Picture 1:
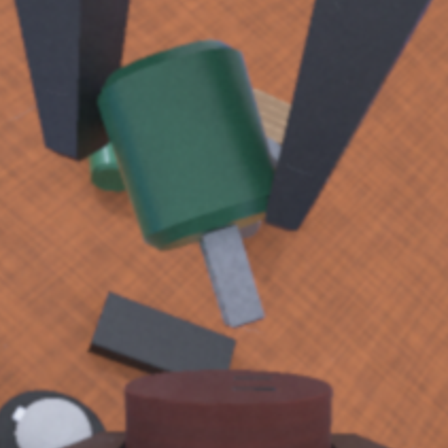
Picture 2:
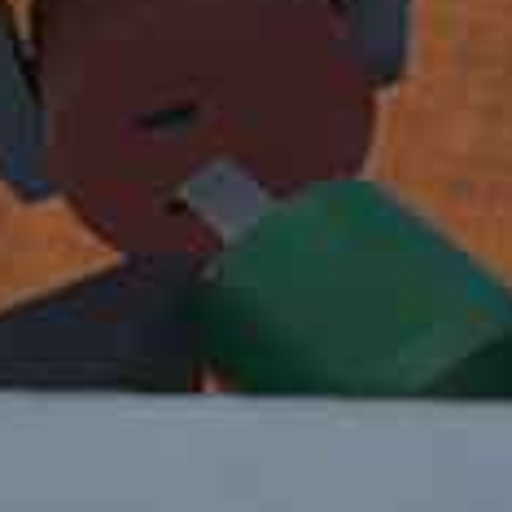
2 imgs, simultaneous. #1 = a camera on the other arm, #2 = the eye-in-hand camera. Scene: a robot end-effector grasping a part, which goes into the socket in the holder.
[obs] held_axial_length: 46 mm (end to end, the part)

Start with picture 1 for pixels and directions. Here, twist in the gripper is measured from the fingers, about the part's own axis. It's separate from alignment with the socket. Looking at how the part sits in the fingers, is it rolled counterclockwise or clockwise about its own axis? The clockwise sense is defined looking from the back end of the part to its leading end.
counterclockwise
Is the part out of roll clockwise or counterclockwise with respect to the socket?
counterclockwise
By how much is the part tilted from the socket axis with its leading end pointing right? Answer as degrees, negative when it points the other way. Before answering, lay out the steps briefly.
Leading end at (244, 322)
30 mm back along its center line: (194, 162)
If it were straight, that would be at (245, 153)
The difference has a component of 51.6 px left
At about 5.58 px/mm, that's 51.6 / 5.58 = 9.2 mm
Its back end leans asin(9.2 / 30) = 18° that way, so its leading end points right
Answer: 18
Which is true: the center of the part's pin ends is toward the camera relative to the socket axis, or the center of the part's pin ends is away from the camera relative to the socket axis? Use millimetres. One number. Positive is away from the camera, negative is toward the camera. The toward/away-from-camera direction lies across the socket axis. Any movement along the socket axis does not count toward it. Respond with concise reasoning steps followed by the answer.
Picture 1: leading end at (244, 322), socket at (253, 383)
Picture 2: leading end at (219, 214), socket at (184, 161)
Let g be the gap along the axis, d the offset away from picture 1's camera, and s the offset to the right in picture 1
s ≈ -1.9 mm
In picture 1 it looks 11.2 mm out along the axis: 0.99 g + 0.16 d = 11.2
In picture 2 it looks 6.9 mm out along the axis: 0.57 g + 0.82 d - 0.02 s = 6.9
Solving: g = 11.2 mm, d = 0.6 mm
Answer: 0.6
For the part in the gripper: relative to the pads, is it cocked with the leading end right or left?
right
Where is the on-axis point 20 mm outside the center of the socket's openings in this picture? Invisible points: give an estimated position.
(254, 275)
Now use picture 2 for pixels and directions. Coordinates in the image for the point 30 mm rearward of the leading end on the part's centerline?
(369, 356)
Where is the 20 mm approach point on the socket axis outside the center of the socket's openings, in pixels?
(218, 263)
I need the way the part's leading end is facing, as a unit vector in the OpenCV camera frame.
[-0.54, -0.45, 0.71]
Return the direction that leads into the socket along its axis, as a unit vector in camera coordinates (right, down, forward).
[-0.26, -0.55, 0.79]
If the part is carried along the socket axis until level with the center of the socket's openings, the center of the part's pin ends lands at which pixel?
(199, 159)
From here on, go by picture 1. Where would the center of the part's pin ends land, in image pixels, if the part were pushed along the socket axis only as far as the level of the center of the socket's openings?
(243, 382)
